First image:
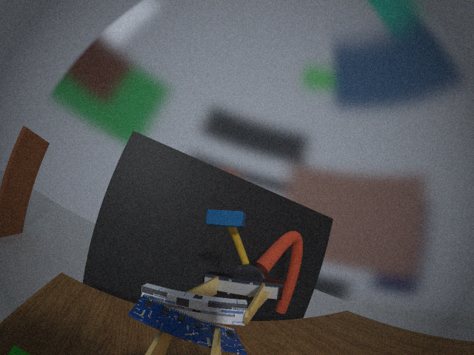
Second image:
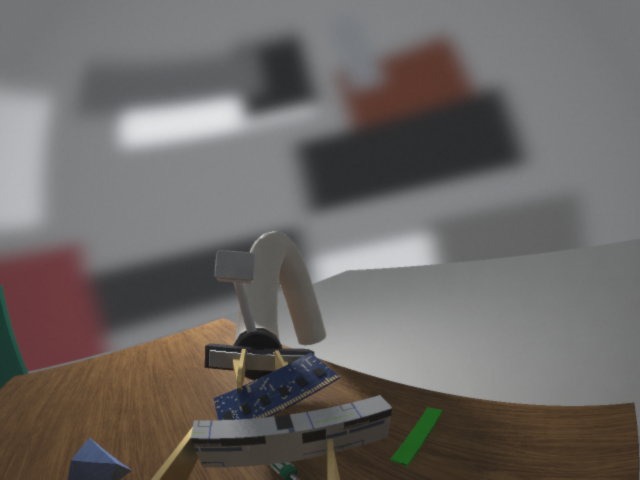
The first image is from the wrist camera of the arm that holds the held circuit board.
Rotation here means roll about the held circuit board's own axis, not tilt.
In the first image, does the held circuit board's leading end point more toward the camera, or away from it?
away

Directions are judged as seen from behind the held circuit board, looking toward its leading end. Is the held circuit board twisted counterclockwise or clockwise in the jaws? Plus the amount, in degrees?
clockwise, 25°

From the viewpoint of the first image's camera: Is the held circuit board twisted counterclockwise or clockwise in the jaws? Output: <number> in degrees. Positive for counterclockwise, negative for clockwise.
-25
